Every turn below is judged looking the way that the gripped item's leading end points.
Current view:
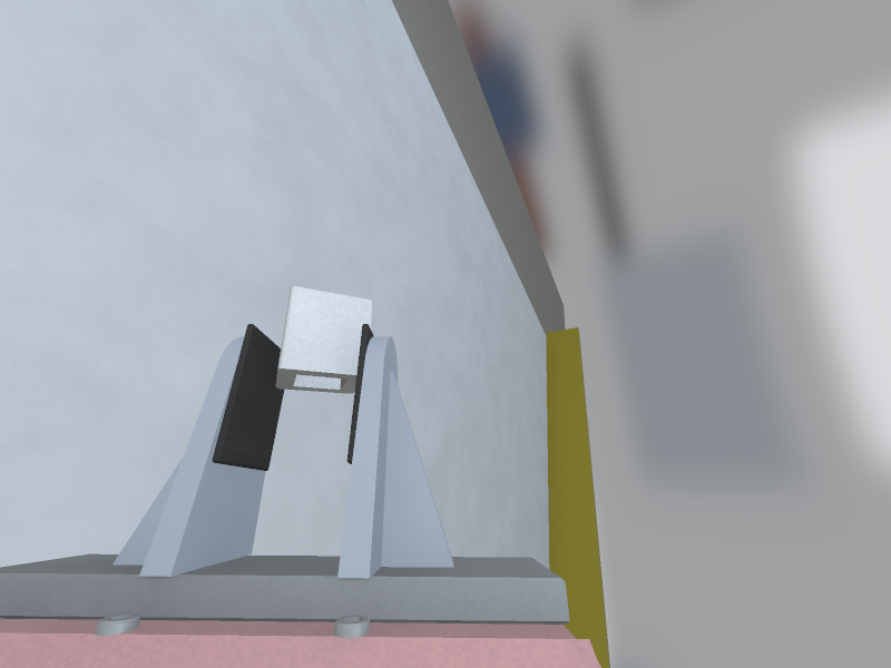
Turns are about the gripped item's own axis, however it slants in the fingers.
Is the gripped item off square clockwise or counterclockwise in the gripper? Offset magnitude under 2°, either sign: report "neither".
clockwise

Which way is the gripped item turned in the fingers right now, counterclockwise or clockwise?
clockwise
